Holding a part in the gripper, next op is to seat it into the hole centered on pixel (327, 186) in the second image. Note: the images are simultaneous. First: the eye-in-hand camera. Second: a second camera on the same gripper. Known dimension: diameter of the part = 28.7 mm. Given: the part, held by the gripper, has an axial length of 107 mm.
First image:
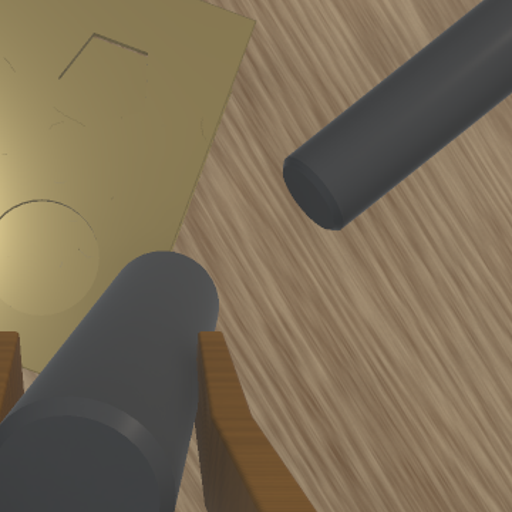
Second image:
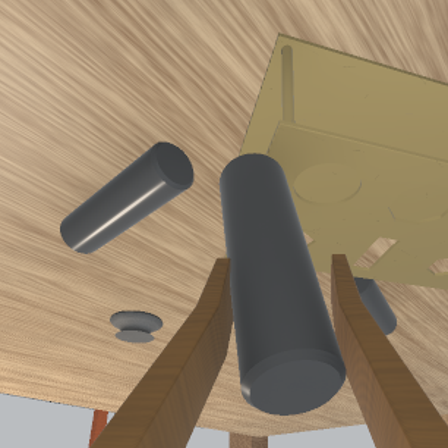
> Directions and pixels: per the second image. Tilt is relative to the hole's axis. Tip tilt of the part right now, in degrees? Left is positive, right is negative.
+9°
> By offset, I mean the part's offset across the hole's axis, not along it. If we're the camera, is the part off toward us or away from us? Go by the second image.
toward us
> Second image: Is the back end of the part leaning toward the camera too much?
Yes
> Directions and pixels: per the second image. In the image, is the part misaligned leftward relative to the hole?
Yes
